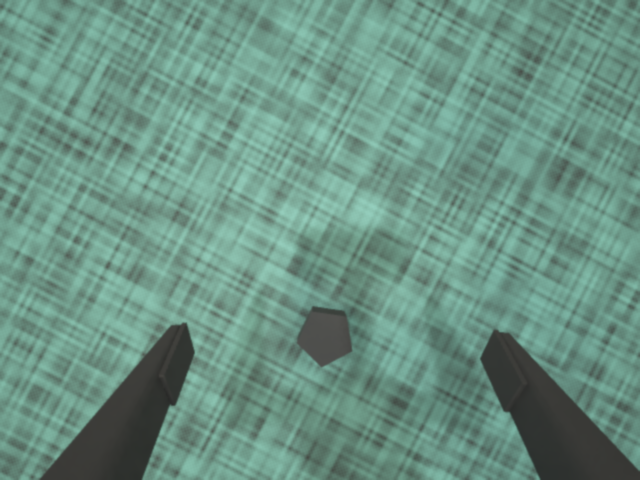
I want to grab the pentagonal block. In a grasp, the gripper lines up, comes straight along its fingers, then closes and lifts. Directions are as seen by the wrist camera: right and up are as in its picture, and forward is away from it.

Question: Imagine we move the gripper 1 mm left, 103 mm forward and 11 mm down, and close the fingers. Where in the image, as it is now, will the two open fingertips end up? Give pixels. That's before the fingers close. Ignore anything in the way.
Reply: (249, 309) and (408, 313)

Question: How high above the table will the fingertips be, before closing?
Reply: 10 mm

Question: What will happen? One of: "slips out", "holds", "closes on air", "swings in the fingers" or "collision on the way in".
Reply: holds
